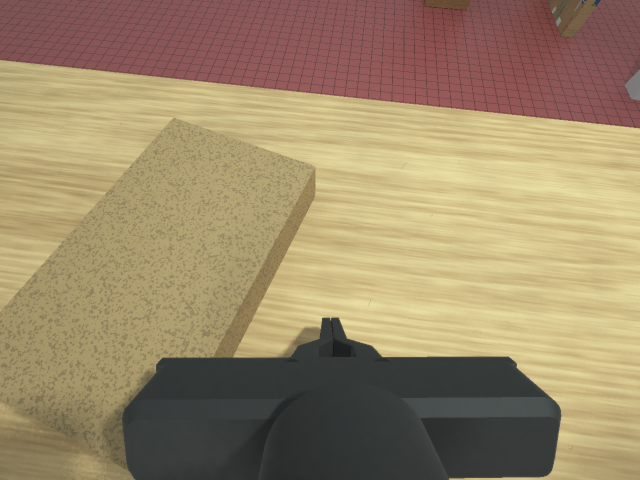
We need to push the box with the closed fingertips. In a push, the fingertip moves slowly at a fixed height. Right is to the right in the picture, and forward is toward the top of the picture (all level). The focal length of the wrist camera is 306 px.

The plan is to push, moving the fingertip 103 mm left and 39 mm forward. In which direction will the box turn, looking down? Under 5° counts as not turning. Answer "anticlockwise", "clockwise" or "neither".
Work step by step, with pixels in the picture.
The push goes from (330, 327) to (157, 259).
In the picture, it goes mostly left.
The center of mass is at (175, 262).
The push's line passes through the center of mass.
Pushing left, through the center of mass, slides it with almost no turn.
Answer: neither

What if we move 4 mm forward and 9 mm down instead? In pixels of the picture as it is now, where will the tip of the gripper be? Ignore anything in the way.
(329, 323)

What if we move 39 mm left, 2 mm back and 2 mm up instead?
(258, 330)
